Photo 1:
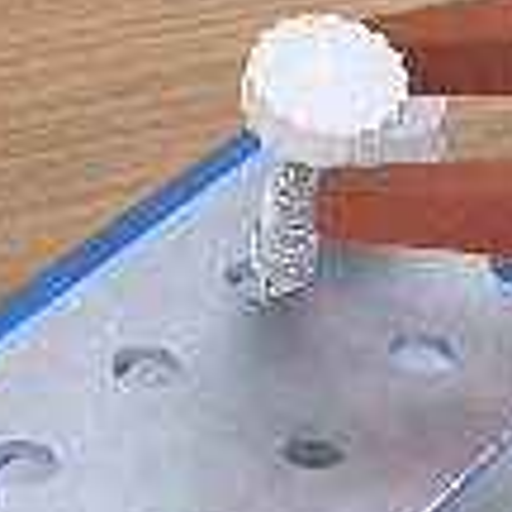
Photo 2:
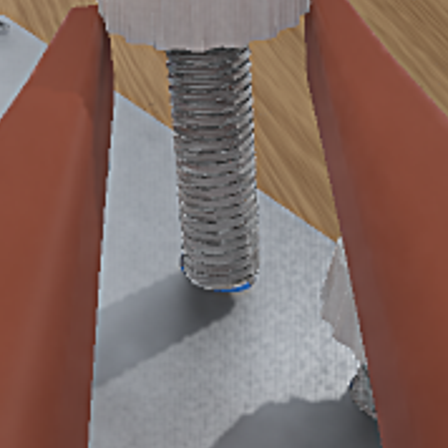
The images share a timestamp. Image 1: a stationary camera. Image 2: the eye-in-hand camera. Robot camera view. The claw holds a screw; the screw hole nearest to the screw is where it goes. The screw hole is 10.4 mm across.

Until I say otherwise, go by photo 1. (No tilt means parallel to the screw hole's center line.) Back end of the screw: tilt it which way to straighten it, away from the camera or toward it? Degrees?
Away from the camera, 15°

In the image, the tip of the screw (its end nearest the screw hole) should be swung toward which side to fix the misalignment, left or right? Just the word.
right

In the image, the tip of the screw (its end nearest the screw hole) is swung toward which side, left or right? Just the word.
left

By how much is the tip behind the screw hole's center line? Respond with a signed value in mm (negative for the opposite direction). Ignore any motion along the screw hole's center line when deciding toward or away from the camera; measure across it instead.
1

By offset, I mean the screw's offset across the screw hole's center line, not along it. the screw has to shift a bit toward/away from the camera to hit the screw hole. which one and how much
toward, 1 mm

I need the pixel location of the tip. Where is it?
(279, 267)

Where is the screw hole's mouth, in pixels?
(259, 278)

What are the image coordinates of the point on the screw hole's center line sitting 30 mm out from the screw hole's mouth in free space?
(276, 112)

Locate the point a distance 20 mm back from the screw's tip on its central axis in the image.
(301, 181)

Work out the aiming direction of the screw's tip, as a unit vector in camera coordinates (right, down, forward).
[-0.21, 0.71, 0.67]

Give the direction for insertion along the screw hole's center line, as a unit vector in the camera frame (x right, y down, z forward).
[-0.12, 0.88, 0.46]

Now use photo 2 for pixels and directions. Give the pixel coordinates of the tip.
(222, 269)

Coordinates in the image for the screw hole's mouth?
(218, 268)

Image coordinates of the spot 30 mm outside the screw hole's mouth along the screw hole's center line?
(274, 63)

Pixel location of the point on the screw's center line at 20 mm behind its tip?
(213, 132)

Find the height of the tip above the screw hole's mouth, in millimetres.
2

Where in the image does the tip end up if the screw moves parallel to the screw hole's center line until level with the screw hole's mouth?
(218, 281)

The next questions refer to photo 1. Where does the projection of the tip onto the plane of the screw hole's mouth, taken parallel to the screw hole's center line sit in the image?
(278, 277)

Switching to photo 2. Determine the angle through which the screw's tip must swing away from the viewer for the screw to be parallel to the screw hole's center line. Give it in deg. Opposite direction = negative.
-4

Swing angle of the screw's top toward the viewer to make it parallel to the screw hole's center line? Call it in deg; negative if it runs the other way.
-4
